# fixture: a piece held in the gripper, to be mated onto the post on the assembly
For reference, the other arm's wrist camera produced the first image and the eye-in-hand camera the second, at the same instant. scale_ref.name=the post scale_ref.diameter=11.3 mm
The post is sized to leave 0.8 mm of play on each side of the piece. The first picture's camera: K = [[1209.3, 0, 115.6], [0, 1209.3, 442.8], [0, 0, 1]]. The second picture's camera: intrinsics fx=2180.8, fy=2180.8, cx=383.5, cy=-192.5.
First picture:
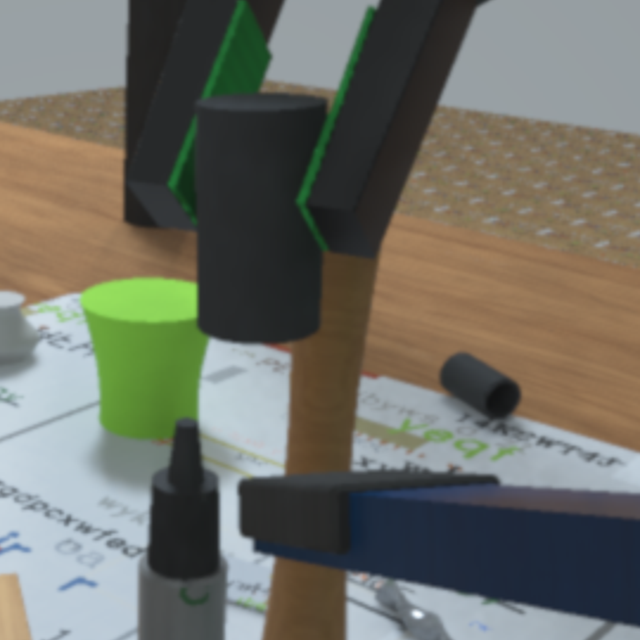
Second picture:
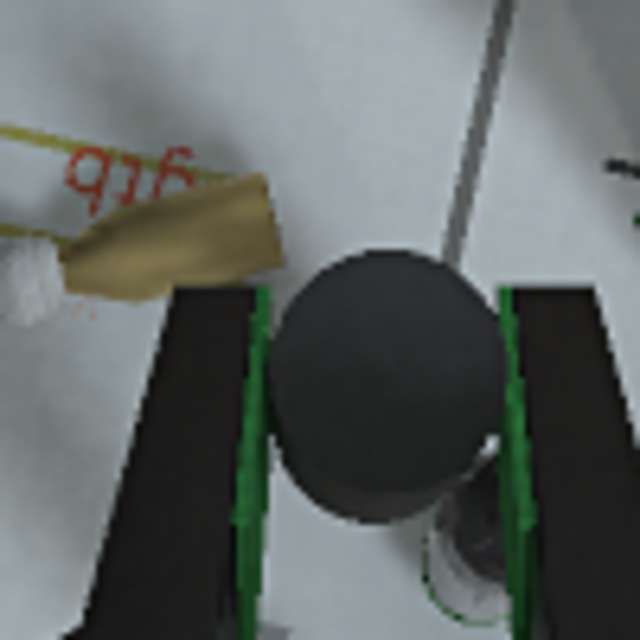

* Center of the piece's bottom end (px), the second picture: (373, 418)
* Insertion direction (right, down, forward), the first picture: [0.00, 0.91, 0.41]
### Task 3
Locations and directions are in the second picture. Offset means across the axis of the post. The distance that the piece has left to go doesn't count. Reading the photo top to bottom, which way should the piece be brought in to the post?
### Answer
Toward the bottom
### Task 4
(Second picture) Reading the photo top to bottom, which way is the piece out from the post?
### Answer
Toward the top
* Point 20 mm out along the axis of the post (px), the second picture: (538, 482)
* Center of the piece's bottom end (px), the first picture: (258, 326)
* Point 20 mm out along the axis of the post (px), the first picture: (191, 289)
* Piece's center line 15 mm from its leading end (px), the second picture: (381, 394)
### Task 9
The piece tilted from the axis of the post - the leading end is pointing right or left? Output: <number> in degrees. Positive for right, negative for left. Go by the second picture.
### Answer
-2
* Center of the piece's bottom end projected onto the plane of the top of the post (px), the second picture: (374, 442)
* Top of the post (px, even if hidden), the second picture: (522, 503)
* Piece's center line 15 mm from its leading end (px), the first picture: (260, 212)
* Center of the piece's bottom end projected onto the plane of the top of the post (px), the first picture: (251, 454)
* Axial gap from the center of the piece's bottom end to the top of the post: 18.4 mm
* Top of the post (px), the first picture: (187, 422)
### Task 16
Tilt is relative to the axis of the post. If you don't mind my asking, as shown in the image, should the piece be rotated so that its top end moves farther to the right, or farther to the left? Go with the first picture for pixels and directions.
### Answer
Its top end should move 2° farther to the right.
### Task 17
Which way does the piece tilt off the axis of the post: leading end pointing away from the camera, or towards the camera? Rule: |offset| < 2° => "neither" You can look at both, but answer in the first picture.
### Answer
neither
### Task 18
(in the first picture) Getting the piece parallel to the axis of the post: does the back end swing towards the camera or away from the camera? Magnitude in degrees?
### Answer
1° towards
